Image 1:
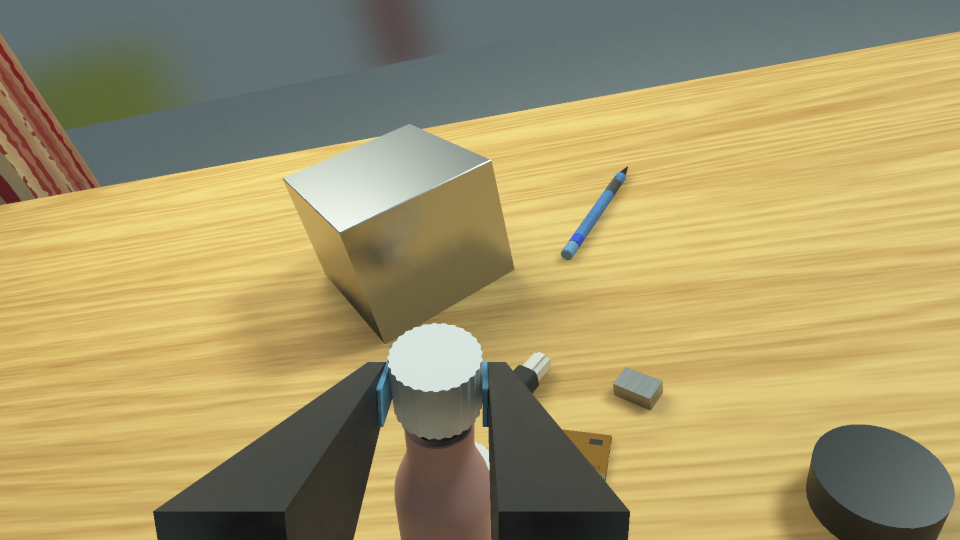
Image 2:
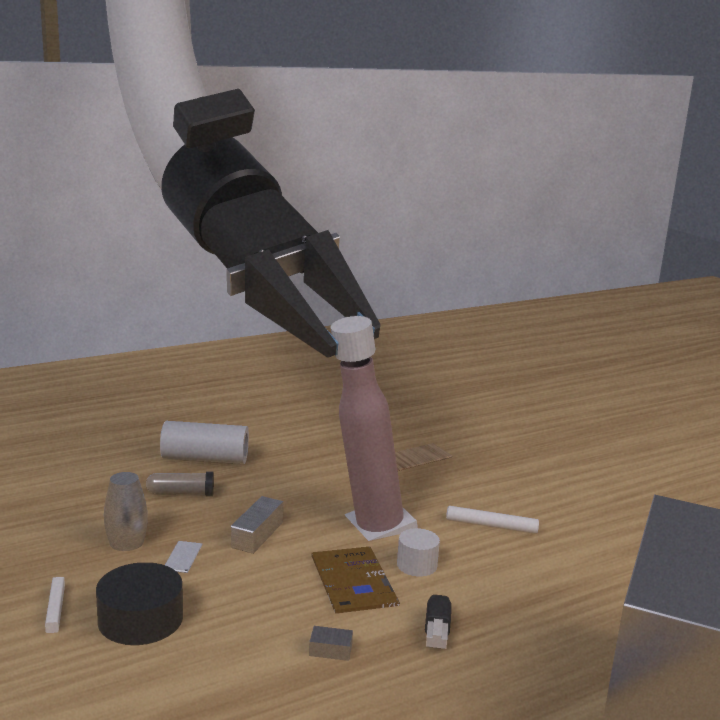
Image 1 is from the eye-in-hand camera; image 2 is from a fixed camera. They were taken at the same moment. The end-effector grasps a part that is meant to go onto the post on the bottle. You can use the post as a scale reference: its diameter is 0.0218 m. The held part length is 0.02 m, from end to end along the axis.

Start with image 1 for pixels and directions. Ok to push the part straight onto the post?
Yes. It's lined up and straight, so guide it straight on.
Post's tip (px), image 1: (438, 417)
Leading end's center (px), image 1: (438, 402)
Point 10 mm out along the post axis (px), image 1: (437, 396)
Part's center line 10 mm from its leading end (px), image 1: (436, 379)
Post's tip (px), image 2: (356, 361)
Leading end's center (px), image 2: (355, 352)
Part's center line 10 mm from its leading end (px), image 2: (353, 338)
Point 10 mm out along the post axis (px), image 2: (354, 347)
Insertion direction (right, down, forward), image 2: [0.14, 0.89, 0.43]
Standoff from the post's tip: 7 mm
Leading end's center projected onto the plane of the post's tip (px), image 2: (356, 361)
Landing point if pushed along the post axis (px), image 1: (439, 416)
